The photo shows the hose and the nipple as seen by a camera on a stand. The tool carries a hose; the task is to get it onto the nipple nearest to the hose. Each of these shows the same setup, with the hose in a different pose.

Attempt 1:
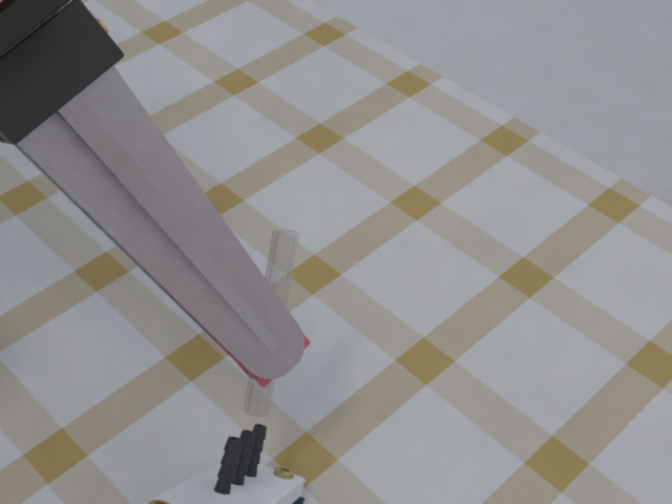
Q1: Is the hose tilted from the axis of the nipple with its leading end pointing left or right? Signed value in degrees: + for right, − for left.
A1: 4
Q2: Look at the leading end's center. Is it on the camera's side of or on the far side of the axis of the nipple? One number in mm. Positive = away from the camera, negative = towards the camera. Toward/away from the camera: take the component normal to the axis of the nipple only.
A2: 2
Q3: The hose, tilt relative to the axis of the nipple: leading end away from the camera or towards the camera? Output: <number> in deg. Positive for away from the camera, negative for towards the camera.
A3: 4

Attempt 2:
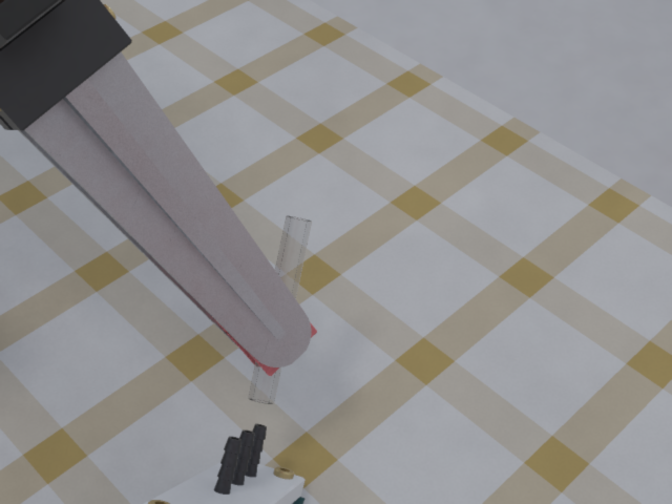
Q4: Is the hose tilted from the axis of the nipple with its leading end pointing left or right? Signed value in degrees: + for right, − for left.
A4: 2
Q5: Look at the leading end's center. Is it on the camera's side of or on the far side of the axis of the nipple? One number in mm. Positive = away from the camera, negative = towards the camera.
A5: -1
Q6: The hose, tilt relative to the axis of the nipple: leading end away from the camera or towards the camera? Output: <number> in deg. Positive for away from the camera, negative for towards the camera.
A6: -5

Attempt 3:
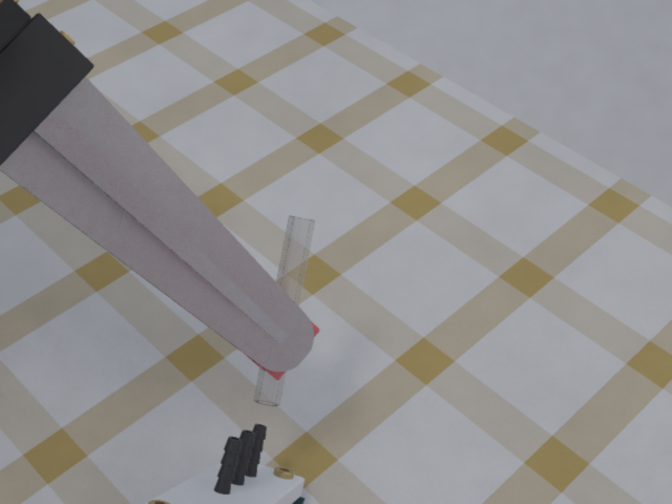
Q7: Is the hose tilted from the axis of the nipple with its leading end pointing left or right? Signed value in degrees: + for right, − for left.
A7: 3
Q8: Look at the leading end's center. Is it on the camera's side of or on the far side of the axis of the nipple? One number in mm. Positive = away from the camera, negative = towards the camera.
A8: -3
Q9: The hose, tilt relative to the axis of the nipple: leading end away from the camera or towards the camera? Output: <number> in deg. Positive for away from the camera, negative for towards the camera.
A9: -2

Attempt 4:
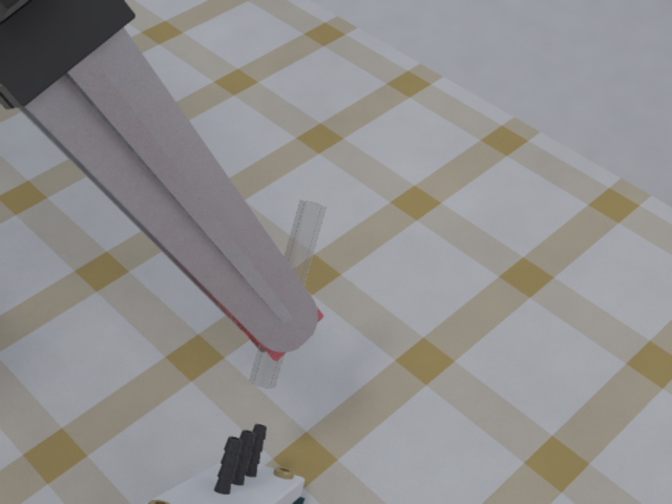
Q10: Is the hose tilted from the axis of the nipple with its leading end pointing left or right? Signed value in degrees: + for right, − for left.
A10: -2
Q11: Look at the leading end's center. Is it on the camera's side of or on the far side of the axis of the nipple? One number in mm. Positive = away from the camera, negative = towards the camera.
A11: -2
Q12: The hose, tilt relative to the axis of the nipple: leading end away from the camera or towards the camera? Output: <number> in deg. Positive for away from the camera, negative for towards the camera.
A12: 5

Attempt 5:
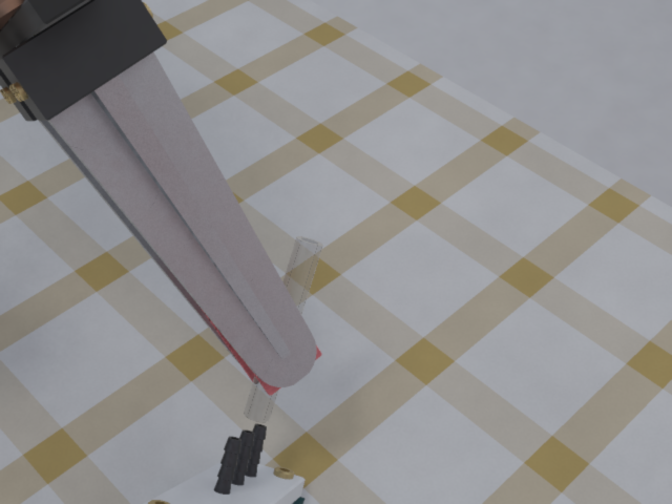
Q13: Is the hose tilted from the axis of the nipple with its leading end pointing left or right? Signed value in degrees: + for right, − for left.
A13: -3
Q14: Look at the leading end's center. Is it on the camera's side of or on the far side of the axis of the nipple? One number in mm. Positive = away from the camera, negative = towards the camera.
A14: -1
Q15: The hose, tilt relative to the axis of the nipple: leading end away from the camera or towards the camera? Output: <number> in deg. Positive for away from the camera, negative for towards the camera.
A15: 9

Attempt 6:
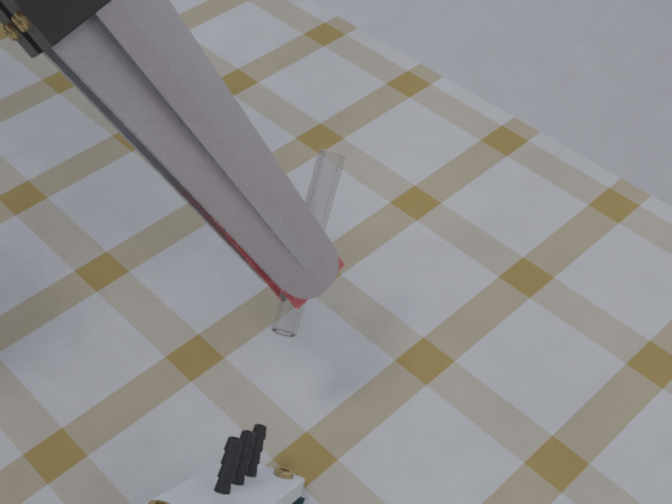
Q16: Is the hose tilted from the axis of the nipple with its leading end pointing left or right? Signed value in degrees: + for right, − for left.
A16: -2
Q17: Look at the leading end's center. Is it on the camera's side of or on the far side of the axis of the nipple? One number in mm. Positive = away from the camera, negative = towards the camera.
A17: 1
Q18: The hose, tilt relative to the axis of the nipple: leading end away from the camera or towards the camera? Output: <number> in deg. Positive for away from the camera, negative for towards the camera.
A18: 6

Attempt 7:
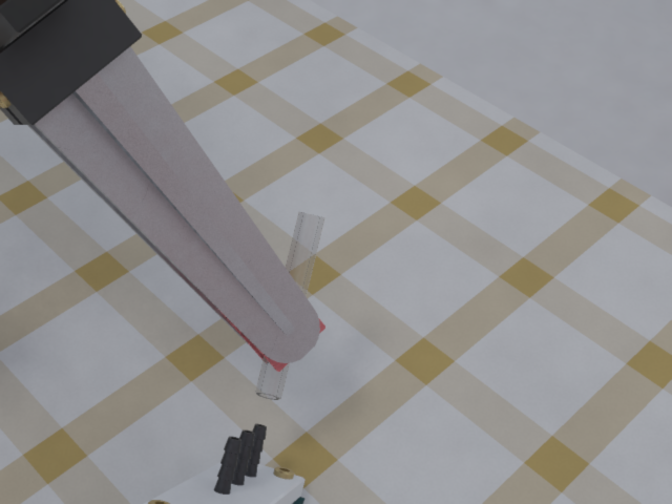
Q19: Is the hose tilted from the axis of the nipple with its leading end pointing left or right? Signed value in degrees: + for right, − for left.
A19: 0
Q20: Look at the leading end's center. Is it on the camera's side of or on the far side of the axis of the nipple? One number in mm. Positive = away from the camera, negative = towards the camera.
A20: 0
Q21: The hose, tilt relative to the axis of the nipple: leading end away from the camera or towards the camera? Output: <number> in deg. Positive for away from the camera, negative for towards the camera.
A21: 0

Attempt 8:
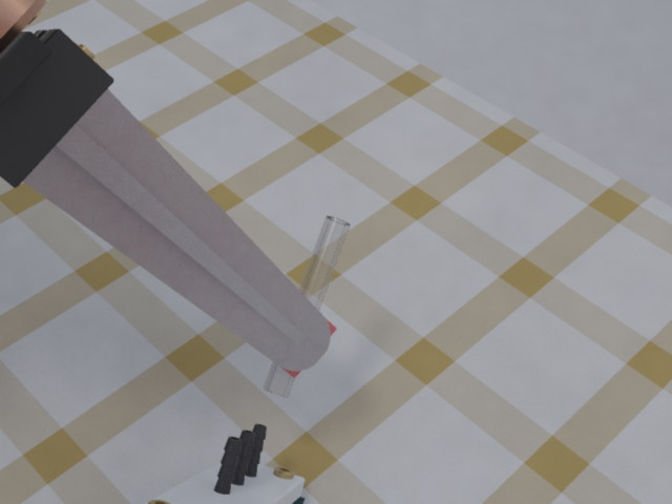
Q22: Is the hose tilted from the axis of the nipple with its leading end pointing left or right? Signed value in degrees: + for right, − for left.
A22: -7
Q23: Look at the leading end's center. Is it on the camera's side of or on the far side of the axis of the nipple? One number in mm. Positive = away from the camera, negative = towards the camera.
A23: 1
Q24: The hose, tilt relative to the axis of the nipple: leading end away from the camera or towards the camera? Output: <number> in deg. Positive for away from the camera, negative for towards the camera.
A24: -9
